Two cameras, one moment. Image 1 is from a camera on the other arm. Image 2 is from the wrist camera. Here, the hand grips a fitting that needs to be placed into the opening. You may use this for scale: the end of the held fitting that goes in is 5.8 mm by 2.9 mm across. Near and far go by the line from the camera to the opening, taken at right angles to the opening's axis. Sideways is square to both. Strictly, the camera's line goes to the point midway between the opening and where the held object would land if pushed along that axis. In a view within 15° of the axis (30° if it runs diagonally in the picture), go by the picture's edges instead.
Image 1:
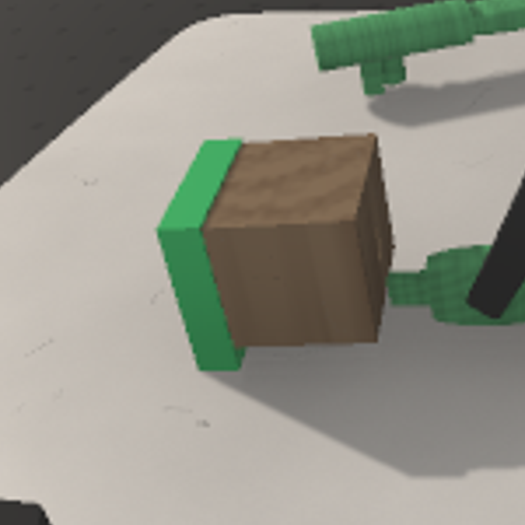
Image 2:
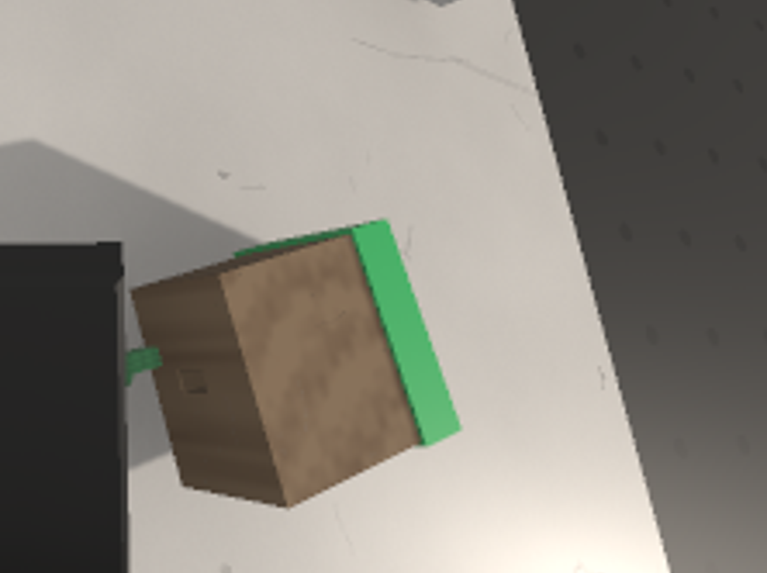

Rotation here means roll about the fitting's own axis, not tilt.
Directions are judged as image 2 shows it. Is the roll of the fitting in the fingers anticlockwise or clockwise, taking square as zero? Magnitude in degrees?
28° anticlockwise
